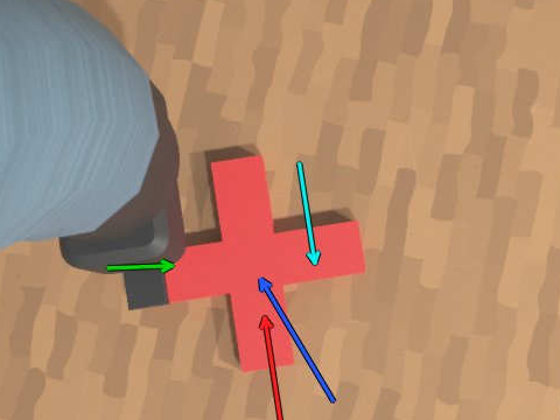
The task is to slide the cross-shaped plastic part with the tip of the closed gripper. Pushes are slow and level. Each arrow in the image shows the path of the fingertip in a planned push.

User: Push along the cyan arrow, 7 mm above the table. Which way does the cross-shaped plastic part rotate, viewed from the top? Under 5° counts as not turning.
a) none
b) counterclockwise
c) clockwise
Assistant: c
